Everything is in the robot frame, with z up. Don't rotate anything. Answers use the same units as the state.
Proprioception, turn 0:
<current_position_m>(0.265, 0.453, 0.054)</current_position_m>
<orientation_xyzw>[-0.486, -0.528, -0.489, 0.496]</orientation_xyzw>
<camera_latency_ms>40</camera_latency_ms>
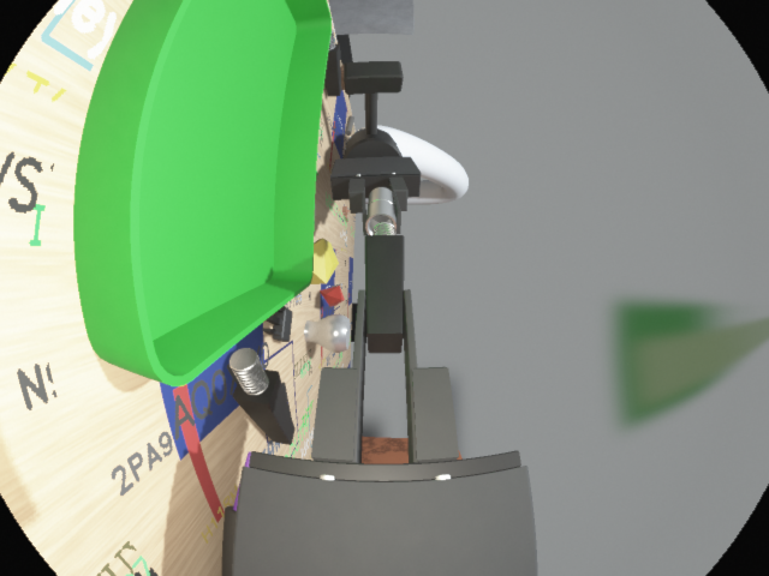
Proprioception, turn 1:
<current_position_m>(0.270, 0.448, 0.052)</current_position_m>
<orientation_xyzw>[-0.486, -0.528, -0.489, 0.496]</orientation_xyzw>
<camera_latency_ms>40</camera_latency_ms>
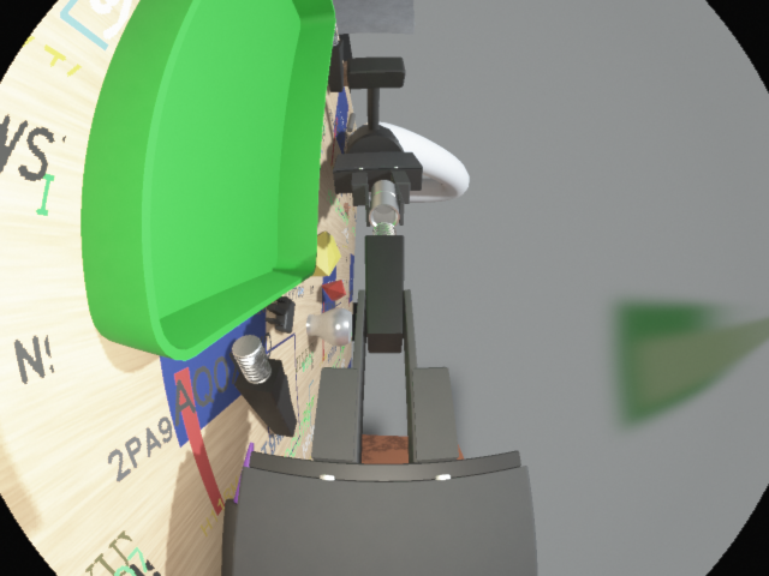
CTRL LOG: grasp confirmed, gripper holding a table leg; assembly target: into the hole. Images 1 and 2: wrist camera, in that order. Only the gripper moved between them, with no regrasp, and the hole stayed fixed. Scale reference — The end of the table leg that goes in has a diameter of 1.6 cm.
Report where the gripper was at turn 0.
(0.265, 0.453, 0.054)

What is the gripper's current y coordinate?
0.448 m
